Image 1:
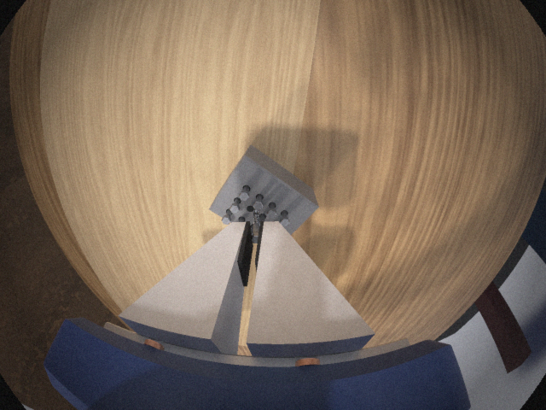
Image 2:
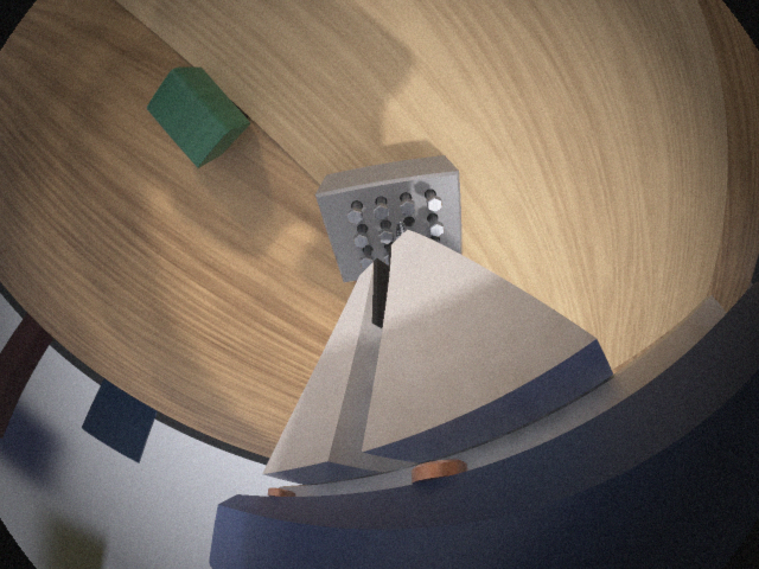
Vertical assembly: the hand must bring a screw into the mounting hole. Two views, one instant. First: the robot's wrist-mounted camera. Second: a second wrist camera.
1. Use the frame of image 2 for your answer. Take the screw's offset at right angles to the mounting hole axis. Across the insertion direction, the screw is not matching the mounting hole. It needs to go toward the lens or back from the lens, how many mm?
Toward the lens, 0.9 mm.
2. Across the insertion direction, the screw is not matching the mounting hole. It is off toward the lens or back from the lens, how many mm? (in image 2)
Back from the lens, 0.9 mm.
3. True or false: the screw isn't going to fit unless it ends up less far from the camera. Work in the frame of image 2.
True
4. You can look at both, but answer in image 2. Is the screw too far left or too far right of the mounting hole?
left
